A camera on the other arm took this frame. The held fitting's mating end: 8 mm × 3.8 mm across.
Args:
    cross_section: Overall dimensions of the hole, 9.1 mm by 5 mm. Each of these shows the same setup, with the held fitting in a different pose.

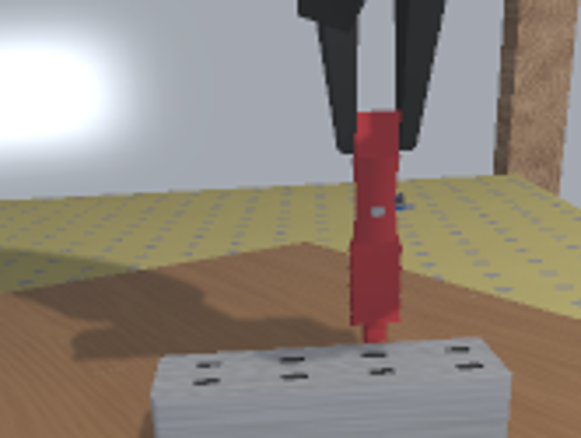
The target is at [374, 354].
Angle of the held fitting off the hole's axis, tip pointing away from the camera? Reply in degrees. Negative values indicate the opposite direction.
0.0

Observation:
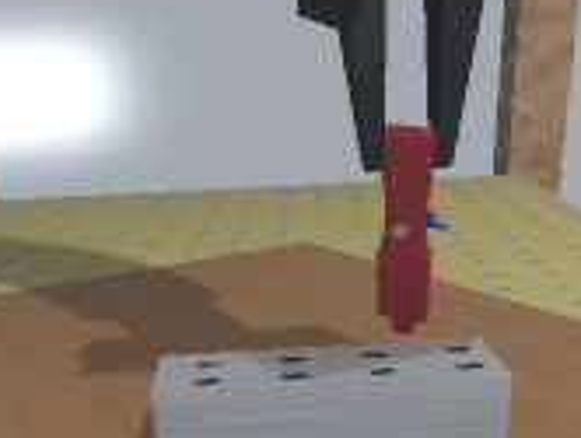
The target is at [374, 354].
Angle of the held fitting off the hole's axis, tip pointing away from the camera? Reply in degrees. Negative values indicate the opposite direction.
25.7

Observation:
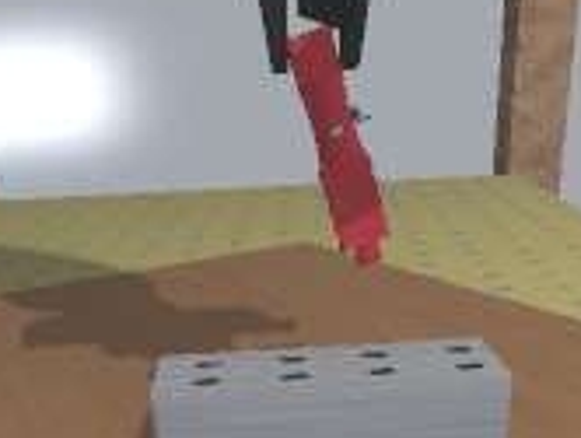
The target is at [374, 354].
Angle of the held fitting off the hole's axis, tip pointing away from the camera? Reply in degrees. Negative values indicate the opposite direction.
2.3

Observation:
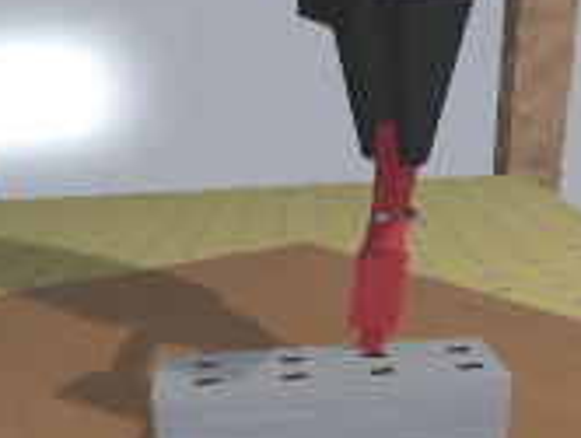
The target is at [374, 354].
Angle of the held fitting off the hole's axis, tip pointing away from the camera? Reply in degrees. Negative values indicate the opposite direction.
-9.1

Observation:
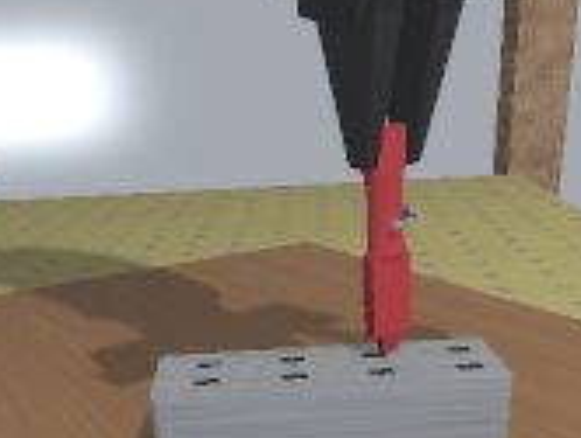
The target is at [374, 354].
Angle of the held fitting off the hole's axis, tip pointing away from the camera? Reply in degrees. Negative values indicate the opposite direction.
2.6

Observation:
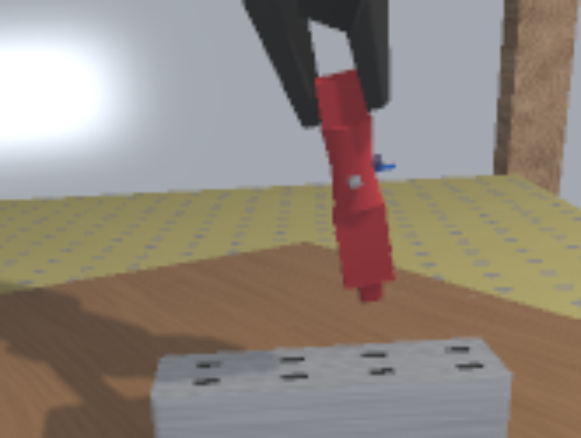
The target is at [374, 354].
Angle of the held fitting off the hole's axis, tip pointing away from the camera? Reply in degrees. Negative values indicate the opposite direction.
17.1

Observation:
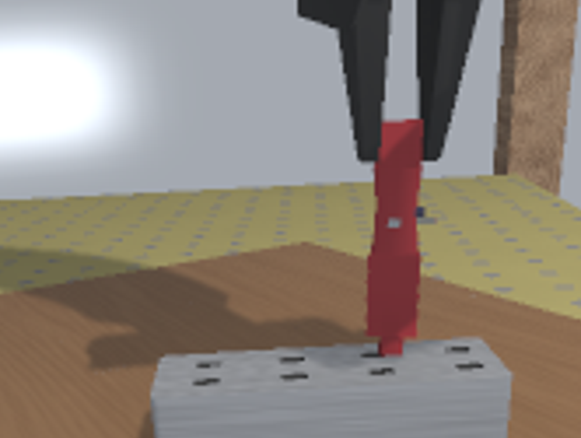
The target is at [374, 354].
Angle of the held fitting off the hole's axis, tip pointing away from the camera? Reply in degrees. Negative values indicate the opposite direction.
-0.4

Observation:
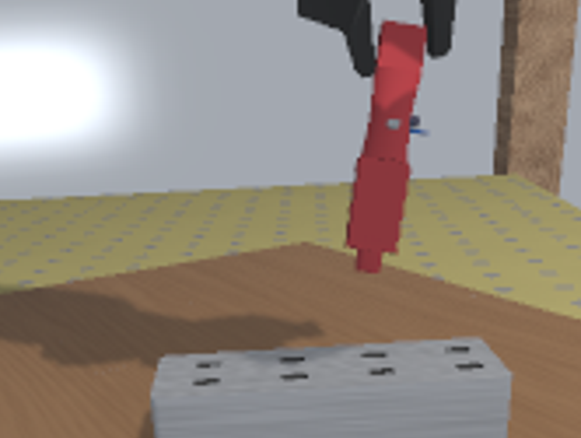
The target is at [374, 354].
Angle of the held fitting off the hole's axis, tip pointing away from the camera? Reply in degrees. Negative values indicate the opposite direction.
-15.2
